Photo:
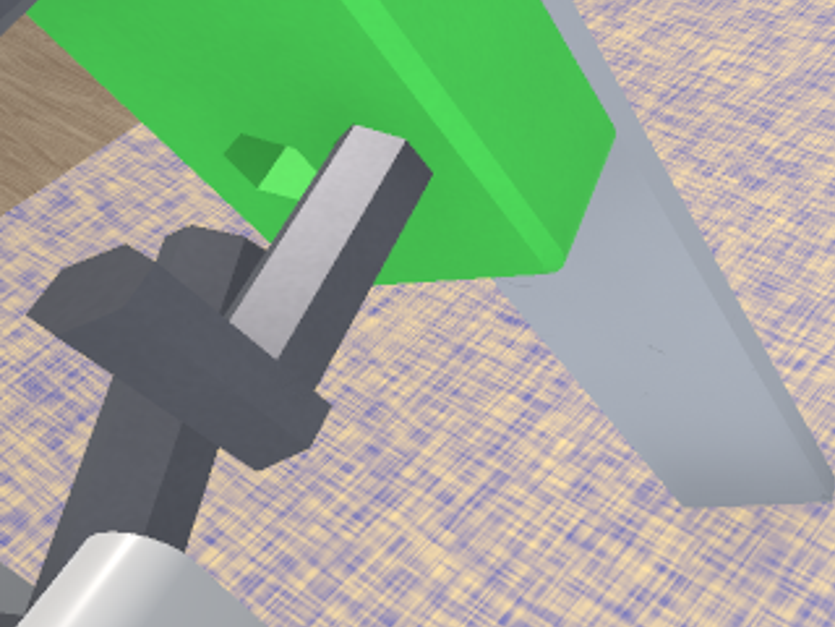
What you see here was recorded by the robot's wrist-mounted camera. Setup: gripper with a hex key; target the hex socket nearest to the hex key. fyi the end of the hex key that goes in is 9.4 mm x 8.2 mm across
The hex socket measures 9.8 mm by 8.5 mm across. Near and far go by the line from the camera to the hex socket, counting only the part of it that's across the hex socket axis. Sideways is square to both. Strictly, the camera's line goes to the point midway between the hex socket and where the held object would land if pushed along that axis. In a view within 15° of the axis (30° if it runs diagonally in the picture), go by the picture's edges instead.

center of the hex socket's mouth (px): (275, 169)
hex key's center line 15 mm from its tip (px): (177, 382)

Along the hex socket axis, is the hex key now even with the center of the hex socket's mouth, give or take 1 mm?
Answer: no
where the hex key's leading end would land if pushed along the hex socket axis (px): (276, 169)

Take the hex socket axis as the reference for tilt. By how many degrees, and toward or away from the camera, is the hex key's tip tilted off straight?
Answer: 12.4 degrees, toward the camera.

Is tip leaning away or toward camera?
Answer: toward

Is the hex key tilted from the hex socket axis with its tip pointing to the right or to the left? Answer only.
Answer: left

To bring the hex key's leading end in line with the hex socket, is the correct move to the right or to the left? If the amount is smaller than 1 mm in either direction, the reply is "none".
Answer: none

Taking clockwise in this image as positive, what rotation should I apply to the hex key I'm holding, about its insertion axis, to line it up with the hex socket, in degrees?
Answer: -6.2°

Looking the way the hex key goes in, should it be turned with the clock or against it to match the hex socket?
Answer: Against it
